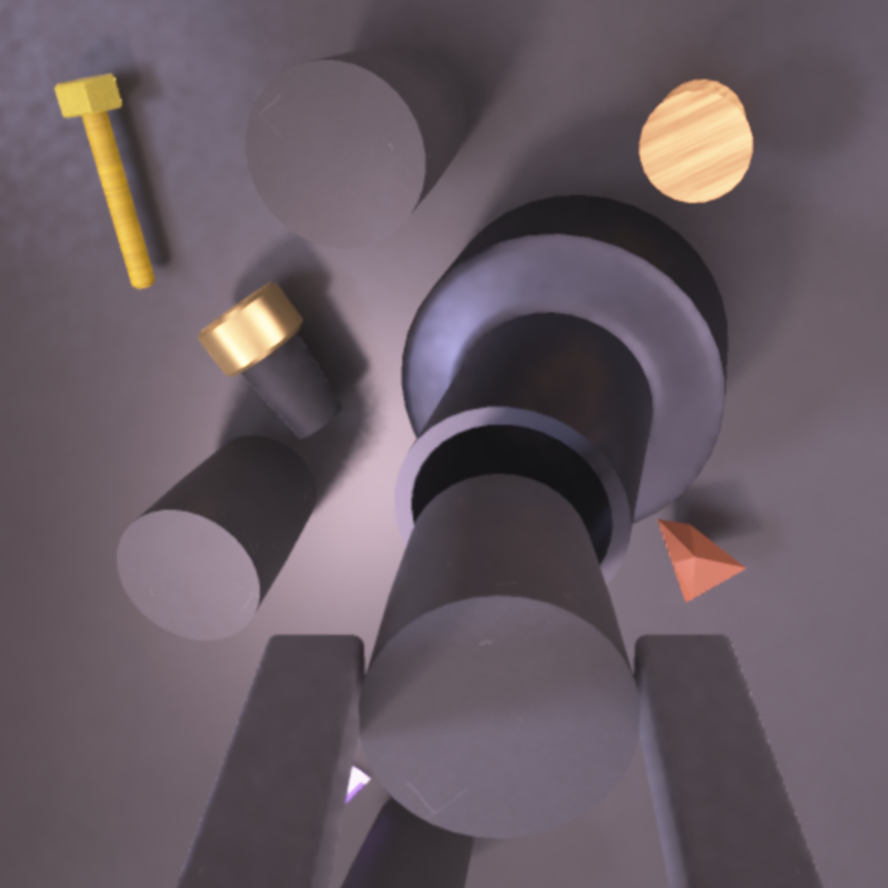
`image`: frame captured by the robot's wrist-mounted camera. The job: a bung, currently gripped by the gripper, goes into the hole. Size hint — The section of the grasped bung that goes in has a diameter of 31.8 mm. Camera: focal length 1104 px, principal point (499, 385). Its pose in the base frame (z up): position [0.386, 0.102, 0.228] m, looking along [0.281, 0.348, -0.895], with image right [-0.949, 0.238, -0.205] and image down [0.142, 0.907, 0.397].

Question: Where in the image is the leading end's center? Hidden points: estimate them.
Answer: (499, 559)
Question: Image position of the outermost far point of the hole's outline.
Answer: (480, 594)
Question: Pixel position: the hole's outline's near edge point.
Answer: (542, 432)
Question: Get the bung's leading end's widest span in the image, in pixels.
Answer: 184 px
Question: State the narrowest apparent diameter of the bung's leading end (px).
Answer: 165 px
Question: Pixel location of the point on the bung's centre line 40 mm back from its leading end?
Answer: (499, 713)
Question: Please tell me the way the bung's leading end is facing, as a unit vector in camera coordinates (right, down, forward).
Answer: [0.00, -0.31, 0.95]
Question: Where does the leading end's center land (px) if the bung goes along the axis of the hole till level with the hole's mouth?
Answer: (508, 536)
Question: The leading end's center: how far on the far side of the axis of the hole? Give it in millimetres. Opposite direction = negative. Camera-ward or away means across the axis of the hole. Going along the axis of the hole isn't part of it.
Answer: 4
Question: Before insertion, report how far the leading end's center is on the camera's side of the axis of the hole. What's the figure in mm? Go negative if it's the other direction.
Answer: -4
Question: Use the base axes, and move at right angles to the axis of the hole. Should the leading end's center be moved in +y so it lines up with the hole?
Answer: no
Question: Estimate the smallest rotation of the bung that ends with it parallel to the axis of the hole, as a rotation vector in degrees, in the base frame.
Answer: [-3, 13, 0]
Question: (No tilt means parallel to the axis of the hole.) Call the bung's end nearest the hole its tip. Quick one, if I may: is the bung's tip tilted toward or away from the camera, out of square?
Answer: Away
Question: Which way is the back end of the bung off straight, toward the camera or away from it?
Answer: Toward the camera, by 9°.
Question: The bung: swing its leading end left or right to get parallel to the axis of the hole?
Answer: right
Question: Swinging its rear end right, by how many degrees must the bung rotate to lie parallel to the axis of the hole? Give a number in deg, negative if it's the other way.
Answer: -9
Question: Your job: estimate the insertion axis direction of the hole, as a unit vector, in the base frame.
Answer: [0.00, 0.00, -1.00]
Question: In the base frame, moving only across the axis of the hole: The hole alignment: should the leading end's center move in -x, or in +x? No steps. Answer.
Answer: -x
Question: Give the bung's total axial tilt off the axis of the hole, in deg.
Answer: 13°
